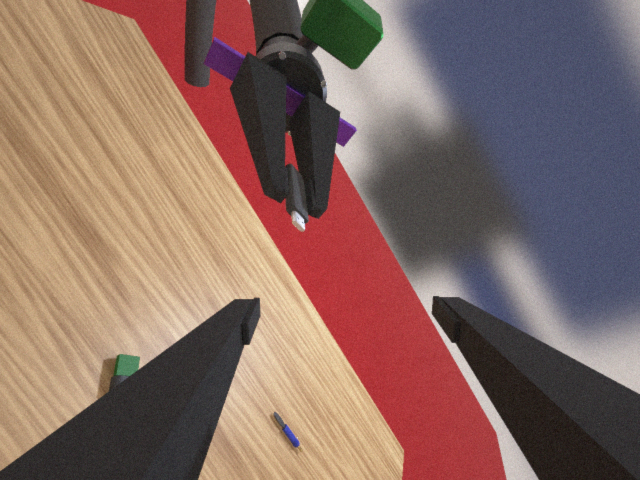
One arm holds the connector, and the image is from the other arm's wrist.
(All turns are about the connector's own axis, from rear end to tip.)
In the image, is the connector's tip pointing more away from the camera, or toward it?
toward
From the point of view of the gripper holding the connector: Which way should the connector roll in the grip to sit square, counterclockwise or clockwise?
clockwise
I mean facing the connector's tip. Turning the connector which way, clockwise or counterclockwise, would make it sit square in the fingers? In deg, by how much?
22.8 deg counterclockwise
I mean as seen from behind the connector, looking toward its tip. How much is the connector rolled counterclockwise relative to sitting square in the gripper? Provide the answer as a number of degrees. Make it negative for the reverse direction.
22.8
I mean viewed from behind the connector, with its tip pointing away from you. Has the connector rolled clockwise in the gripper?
no
